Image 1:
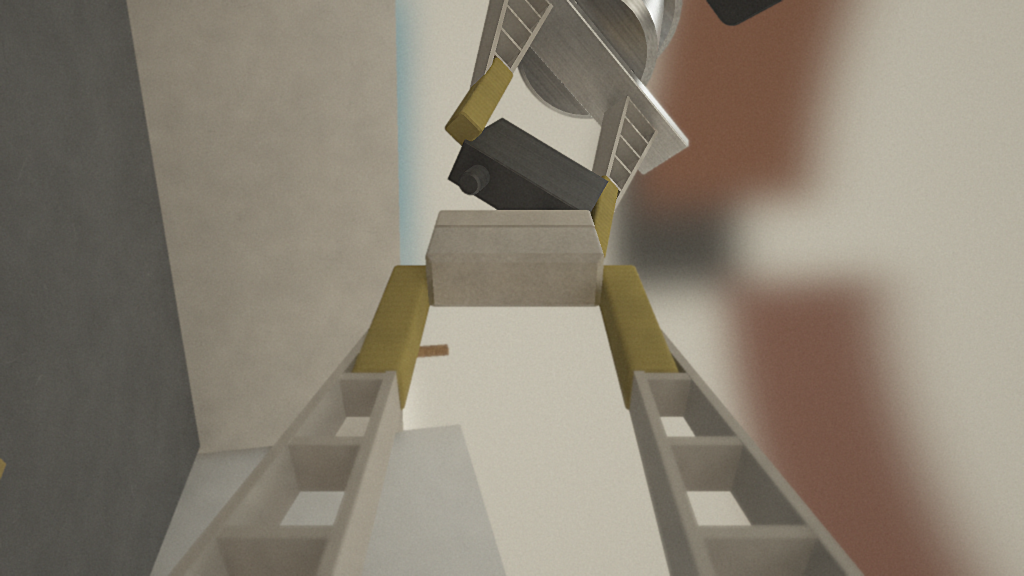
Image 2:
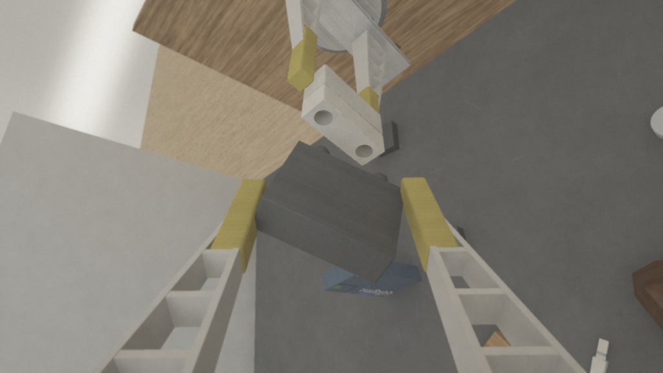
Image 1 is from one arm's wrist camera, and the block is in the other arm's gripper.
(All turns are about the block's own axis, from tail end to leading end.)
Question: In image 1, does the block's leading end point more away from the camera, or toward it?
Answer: toward
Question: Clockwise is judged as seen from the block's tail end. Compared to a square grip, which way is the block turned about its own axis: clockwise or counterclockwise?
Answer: clockwise
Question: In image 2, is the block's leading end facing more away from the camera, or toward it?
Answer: away
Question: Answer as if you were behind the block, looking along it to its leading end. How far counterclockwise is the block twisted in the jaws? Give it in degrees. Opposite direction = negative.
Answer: -21
